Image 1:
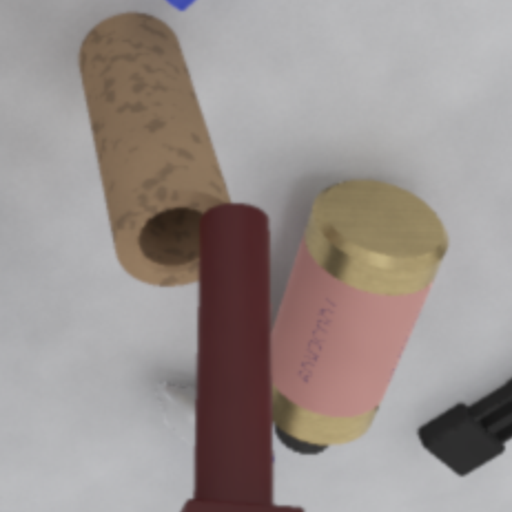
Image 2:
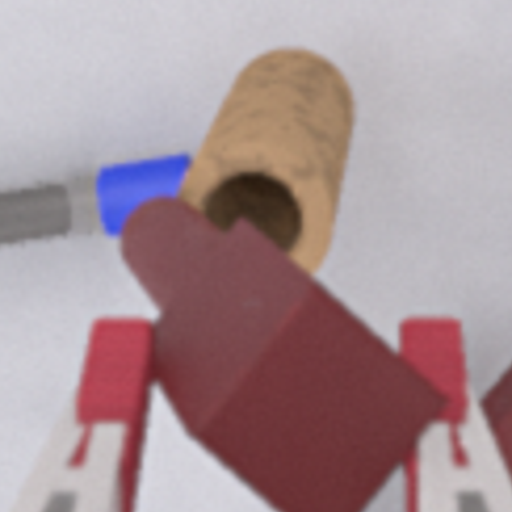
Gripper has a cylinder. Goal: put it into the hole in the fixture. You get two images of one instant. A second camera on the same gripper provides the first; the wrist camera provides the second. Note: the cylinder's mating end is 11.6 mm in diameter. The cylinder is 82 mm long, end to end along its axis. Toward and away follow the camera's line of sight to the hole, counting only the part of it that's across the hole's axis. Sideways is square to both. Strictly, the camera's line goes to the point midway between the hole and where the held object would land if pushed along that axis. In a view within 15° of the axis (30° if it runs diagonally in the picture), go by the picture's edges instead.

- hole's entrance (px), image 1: [177, 240]
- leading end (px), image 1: [234, 222]
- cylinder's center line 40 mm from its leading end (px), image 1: [233, 449]
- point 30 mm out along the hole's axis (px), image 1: [210, 367]
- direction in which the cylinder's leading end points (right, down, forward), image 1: [0.01, -0.85, 0.52]
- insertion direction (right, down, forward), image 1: [-0.20, -0.66, 0.72]
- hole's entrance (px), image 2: [252, 222]
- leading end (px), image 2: [163, 239]
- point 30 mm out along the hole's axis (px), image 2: [224, 303]
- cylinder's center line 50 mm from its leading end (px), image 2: [243, 330]
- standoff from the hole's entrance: 5.1 mm
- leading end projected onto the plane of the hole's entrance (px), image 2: [169, 227]
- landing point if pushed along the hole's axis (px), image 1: [228, 203]
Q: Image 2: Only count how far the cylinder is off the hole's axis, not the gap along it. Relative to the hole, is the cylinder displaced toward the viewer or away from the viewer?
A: Away from the viewer
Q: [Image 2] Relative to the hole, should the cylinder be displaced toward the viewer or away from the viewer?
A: Toward the viewer
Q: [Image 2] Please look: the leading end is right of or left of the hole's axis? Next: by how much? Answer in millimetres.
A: left, 10.0 mm
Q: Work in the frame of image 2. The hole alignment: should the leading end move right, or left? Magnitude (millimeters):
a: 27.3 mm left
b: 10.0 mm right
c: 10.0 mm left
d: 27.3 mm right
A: b
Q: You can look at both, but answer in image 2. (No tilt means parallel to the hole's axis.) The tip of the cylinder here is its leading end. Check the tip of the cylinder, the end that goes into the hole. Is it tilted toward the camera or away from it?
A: Away from it
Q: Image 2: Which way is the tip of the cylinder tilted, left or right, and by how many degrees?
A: Left, 14 degrees
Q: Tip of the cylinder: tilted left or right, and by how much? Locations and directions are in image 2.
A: Left by 14°
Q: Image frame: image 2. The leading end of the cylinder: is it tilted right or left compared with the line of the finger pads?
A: left
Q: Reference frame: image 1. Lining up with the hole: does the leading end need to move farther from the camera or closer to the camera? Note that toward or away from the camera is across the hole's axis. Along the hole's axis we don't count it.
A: farther
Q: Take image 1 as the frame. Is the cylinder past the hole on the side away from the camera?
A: No
